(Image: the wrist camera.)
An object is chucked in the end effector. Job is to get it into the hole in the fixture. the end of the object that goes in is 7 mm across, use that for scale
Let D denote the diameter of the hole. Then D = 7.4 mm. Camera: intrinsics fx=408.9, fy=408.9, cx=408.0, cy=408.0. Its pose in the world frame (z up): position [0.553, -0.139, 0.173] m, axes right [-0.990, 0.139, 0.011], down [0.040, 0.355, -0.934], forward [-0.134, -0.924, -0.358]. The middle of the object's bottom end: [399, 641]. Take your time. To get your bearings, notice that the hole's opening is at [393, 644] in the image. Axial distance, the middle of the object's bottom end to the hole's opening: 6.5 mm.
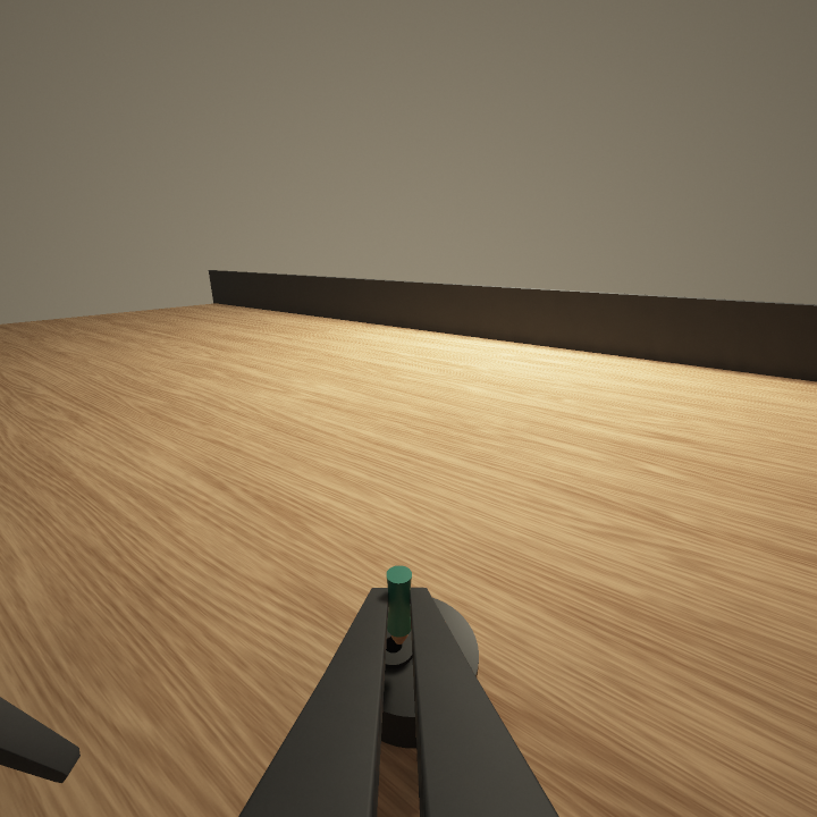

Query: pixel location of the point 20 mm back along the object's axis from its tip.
[399, 601]

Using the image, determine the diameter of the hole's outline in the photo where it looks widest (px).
18

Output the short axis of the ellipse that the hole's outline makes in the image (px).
16

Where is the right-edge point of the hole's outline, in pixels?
[402, 644]

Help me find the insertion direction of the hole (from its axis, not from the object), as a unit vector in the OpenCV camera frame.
[-0.01, 0.93, 0.36]

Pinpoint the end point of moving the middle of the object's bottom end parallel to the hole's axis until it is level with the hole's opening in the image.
[399, 652]

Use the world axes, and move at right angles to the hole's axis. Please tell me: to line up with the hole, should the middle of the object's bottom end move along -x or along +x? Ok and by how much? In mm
2 mm +x

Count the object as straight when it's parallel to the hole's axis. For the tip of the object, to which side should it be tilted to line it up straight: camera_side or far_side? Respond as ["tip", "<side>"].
["tip", "far_side"]

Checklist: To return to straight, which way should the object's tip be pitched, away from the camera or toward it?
The tip should be pitched 2.9° away from the camera.

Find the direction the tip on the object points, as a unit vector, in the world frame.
[0.00, 0.05, -1.00]

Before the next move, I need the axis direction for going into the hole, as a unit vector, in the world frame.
[0.00, 0.00, -1.00]

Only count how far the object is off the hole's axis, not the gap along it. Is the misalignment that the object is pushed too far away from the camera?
No

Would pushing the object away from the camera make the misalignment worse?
No

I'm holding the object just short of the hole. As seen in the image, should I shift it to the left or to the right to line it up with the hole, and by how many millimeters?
To the left, 3 mm

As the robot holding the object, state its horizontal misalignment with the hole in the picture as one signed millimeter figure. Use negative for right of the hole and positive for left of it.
-3 mm
